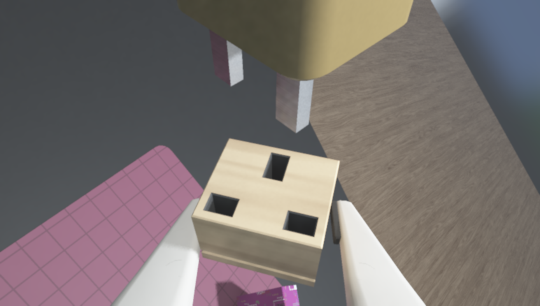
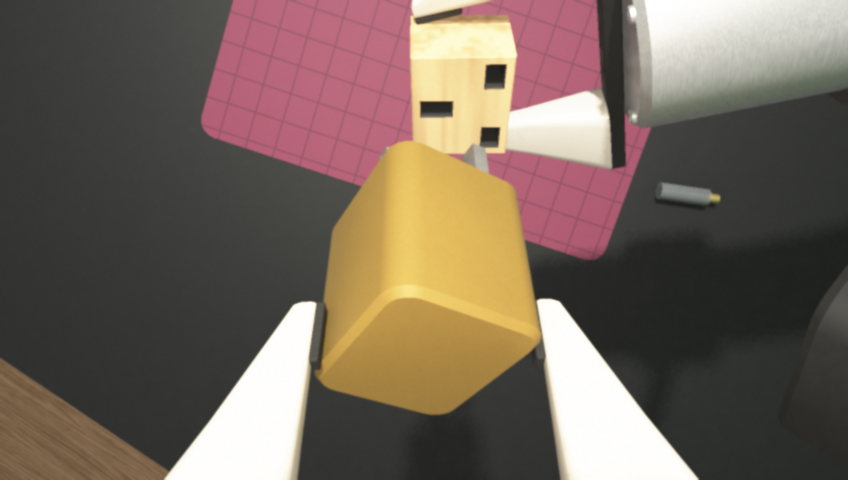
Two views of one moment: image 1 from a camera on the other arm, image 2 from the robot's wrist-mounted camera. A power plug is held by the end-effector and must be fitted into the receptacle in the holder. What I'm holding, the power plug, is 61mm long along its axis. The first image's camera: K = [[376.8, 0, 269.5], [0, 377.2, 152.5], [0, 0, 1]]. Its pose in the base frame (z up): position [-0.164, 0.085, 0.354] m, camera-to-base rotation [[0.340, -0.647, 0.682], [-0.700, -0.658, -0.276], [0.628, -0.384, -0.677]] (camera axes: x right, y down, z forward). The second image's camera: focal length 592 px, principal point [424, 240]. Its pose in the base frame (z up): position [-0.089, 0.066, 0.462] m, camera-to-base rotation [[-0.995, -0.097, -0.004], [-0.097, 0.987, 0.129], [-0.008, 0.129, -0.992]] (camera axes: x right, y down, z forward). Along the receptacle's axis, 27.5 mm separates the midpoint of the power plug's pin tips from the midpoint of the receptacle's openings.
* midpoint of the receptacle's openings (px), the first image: [269, 186]
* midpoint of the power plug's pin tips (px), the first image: [286, 82]
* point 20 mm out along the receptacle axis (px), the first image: [269, 136]
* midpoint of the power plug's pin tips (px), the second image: [420, 166]
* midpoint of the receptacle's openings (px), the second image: [461, 109]
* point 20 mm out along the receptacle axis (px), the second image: [464, 151]
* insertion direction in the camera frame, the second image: [-0.01, -0.74, 0.67]
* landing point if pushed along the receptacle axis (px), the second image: [420, 107]
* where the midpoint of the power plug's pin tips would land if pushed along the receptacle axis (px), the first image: [283, 155]

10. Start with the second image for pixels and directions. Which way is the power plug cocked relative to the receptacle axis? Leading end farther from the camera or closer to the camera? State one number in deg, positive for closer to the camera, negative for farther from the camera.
0

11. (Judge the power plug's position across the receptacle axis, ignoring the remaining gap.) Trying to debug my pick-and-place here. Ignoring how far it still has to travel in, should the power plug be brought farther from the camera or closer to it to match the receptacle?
Farther

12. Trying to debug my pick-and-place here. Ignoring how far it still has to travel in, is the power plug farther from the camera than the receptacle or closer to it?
Closer

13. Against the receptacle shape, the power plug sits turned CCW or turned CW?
CW

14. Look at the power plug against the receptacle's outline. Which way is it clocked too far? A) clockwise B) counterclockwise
A
